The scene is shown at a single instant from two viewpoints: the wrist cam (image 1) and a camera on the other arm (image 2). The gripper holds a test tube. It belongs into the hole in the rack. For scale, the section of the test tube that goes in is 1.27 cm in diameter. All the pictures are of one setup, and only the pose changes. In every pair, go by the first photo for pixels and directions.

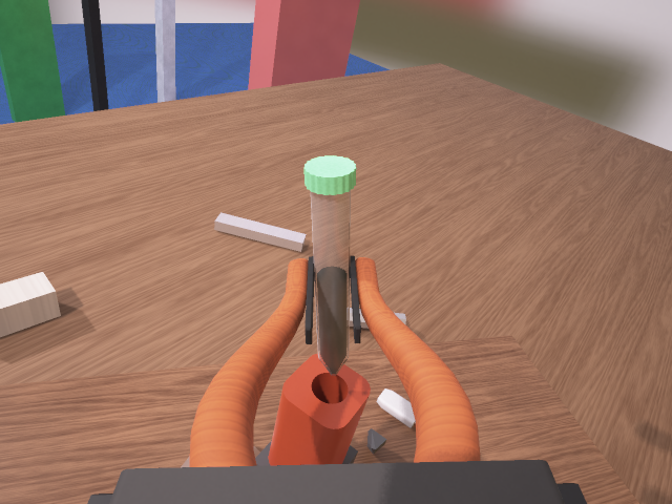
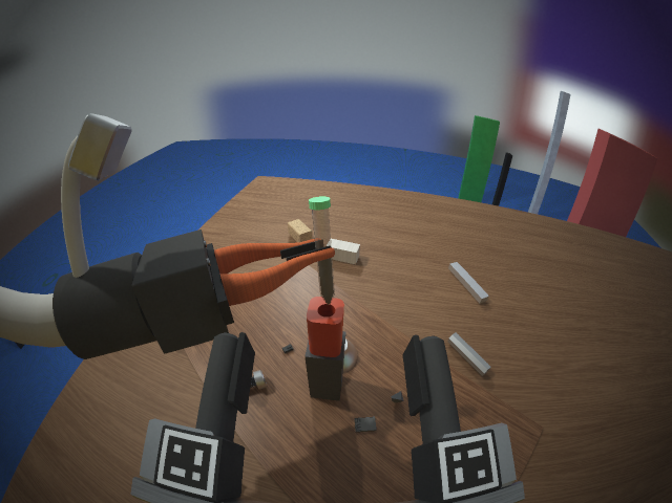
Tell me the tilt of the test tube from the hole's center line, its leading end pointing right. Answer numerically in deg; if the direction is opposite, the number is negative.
12

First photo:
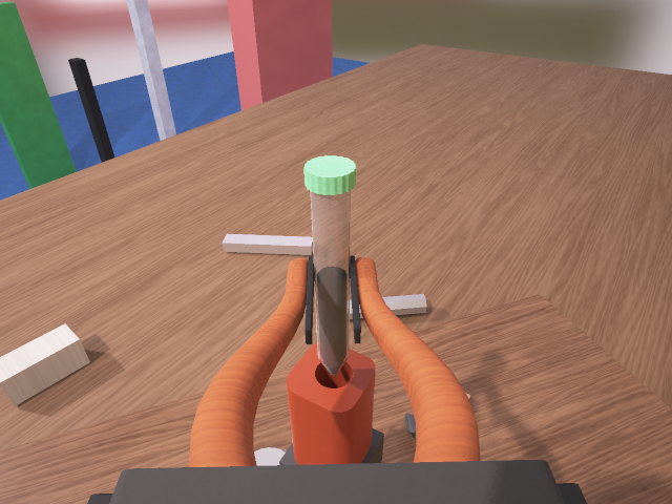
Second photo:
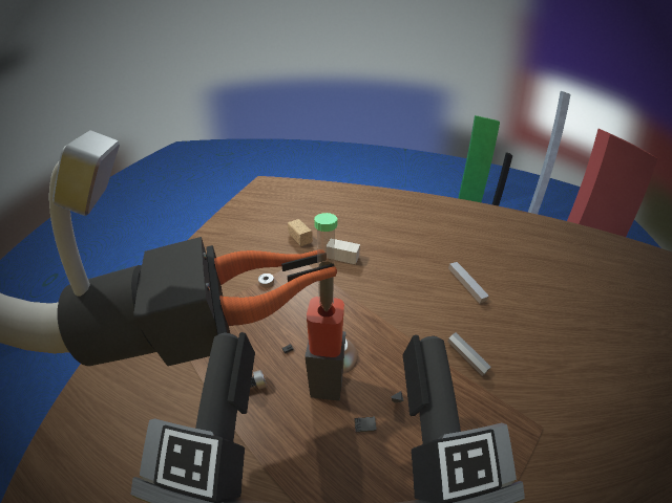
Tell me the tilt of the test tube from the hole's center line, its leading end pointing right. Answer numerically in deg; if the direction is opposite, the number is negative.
0

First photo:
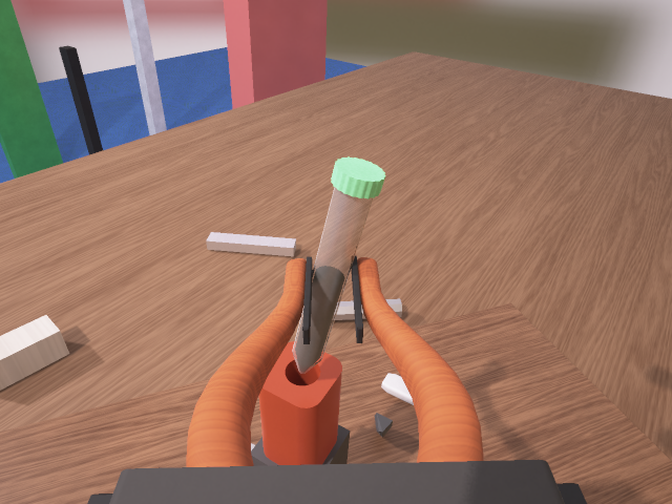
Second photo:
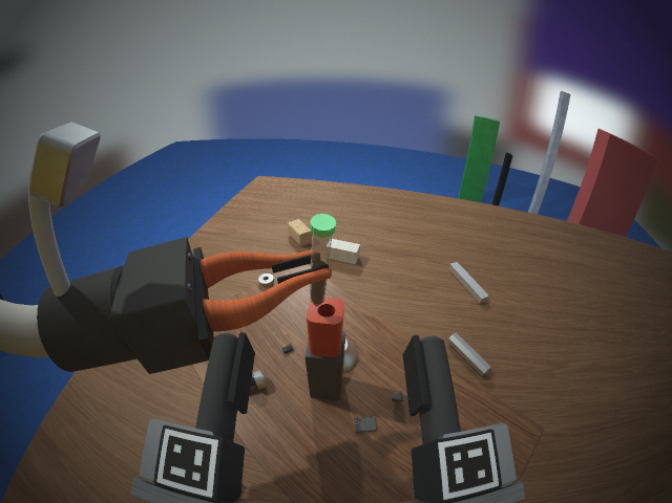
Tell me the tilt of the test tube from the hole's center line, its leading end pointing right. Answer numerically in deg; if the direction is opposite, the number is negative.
-11

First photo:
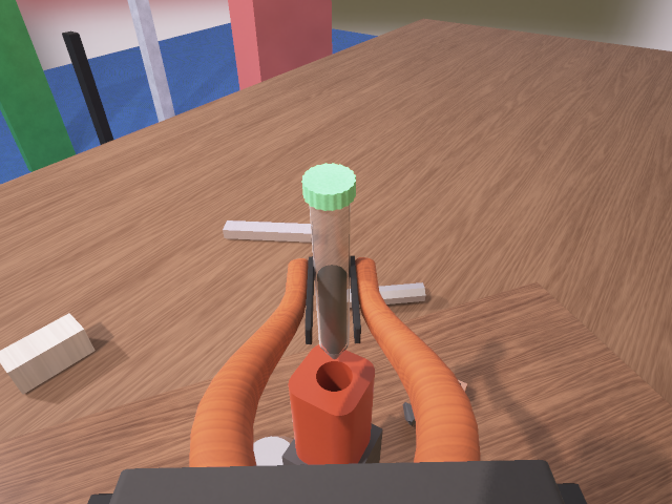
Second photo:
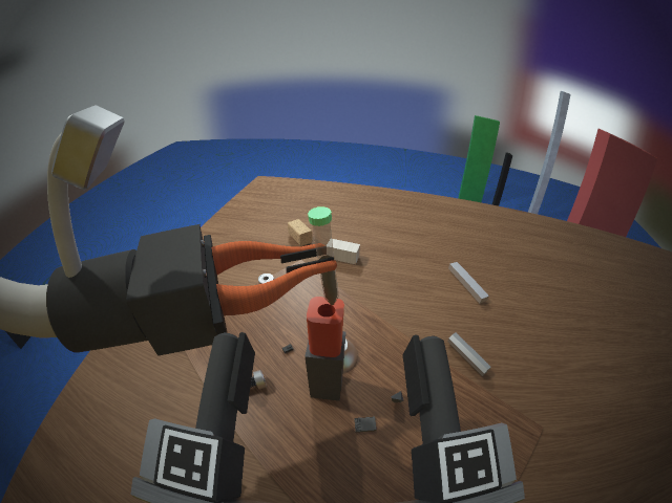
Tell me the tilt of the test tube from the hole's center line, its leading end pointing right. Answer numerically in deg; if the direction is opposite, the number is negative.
1

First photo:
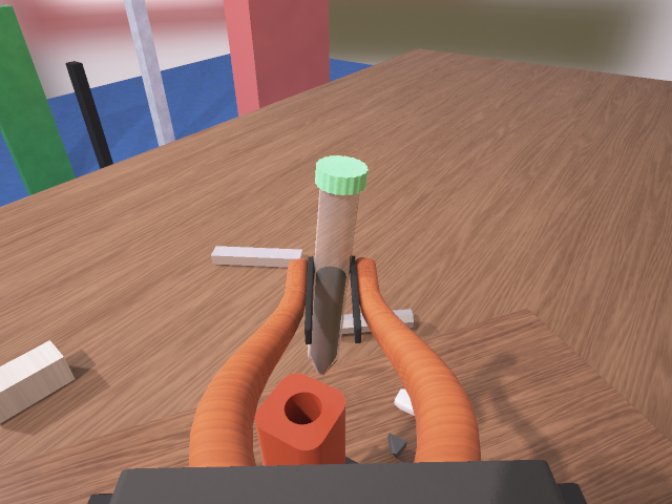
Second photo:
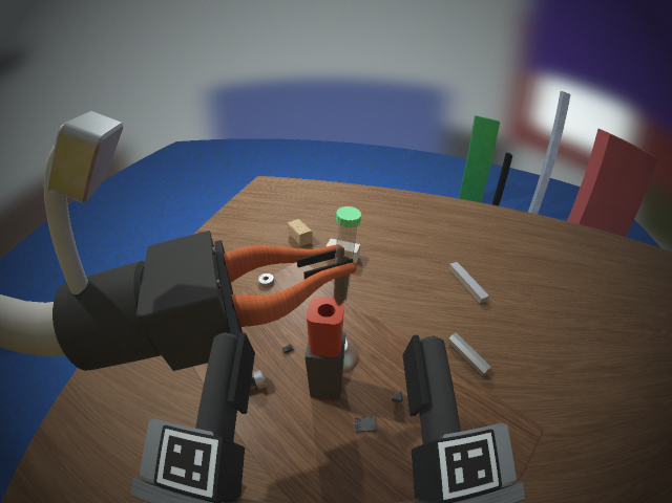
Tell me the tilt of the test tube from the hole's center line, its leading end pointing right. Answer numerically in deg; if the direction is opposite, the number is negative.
-5
